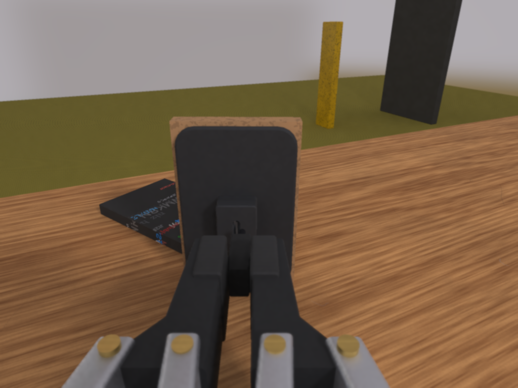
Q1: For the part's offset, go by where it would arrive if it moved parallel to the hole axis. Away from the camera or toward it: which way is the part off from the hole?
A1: toward
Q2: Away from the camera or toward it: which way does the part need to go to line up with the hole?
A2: away
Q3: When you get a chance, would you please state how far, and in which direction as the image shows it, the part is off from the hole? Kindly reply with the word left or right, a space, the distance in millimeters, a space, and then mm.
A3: right 2.6 mm
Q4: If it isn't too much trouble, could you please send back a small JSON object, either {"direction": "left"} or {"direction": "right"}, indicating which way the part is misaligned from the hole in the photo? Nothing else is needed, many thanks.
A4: {"direction": "right"}
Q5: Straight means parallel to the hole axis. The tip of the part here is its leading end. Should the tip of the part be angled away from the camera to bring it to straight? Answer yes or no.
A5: no
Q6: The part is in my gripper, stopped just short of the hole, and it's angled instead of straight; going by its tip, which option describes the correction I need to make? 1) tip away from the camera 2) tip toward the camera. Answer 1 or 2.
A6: 2
